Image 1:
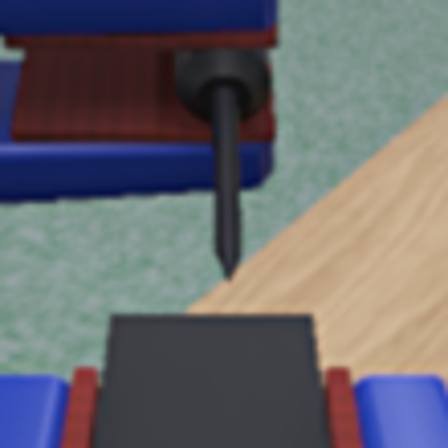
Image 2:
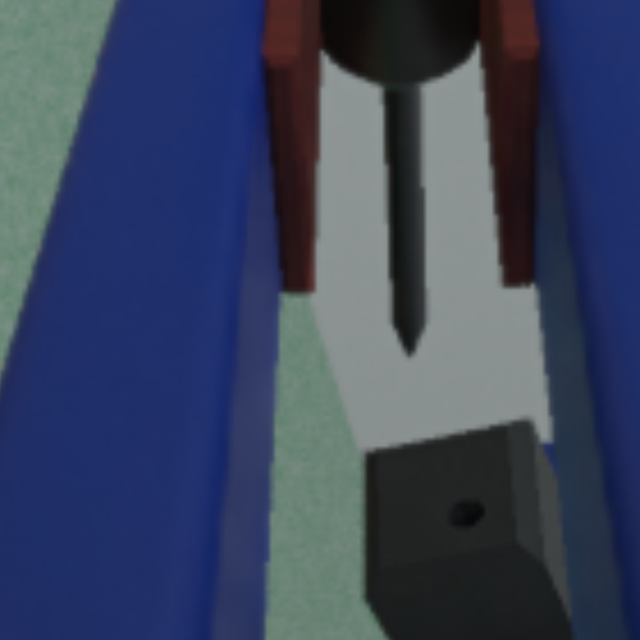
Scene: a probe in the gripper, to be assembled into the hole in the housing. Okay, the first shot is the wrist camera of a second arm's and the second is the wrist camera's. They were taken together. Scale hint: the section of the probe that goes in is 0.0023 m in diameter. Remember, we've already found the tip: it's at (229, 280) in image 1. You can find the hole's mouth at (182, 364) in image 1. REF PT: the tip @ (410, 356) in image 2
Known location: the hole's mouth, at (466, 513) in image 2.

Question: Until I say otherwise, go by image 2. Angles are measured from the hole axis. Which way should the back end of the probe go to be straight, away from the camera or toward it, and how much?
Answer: Away from the camera, 4.9 degrees.
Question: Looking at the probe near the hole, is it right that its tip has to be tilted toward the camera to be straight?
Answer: Yes
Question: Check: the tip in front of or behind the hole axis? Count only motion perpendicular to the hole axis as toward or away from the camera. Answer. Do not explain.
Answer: Behind
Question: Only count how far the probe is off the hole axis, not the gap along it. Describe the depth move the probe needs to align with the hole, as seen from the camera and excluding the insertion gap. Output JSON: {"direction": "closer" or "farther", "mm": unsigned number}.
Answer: {"direction": "closer", "mm": 3.4}
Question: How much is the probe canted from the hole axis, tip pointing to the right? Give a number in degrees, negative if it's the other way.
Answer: -14.5
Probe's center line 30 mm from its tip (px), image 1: (223, 73)
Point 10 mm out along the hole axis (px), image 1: (184, 303)
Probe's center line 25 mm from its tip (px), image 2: (401, 75)
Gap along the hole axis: 13.9 mm
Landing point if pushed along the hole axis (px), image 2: (465, 476)
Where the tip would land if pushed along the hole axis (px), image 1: (231, 363)
